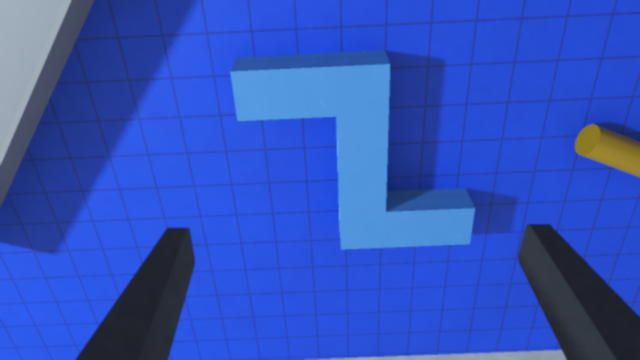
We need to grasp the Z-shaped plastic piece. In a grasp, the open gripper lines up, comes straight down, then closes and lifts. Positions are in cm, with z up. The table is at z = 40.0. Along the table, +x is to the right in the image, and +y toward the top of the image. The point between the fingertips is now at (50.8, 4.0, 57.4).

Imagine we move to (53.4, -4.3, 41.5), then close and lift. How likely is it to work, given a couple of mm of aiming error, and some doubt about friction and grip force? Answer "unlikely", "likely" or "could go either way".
likely

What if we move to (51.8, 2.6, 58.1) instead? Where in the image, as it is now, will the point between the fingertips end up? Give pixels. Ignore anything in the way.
(398, 303)

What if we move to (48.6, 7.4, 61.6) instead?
(235, 247)

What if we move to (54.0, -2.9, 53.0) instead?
(423, 308)

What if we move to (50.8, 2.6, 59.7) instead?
(362, 355)
